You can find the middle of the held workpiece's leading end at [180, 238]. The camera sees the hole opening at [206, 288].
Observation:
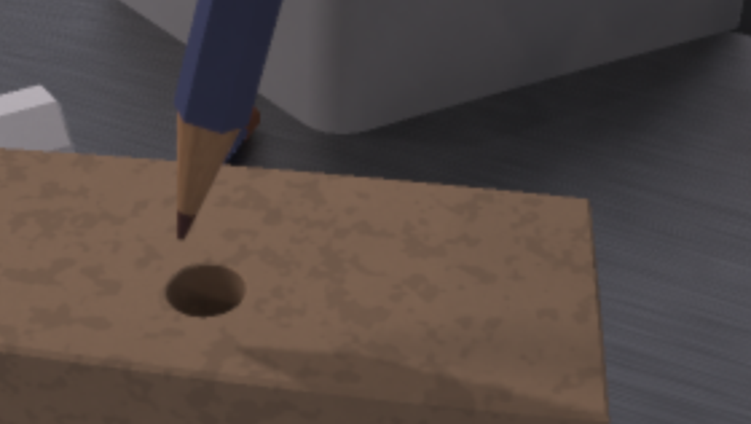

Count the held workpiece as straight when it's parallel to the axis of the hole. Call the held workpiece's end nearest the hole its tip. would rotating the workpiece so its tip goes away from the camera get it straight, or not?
yes

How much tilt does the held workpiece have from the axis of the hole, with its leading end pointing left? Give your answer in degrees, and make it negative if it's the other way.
16

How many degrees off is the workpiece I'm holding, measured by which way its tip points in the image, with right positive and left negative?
-16°

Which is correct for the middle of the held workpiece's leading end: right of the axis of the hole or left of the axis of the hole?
Left

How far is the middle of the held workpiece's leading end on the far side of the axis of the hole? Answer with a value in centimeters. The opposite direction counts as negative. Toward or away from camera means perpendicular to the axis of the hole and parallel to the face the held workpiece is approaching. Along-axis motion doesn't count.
-0.54

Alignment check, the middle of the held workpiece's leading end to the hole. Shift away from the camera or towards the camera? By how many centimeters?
Away, 0.54 cm

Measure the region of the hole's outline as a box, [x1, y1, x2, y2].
[166, 263, 245, 315]

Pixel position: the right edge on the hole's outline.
[245, 284]

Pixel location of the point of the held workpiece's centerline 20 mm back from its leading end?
[219, 77]

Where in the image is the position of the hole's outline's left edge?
[166, 293]

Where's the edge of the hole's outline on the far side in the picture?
[203, 263]

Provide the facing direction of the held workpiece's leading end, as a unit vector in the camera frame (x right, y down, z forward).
[-0.28, 0.80, 0.53]

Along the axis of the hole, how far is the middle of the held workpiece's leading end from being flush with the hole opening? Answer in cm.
1.24 cm

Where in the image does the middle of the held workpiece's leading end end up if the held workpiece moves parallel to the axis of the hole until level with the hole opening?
[190, 320]
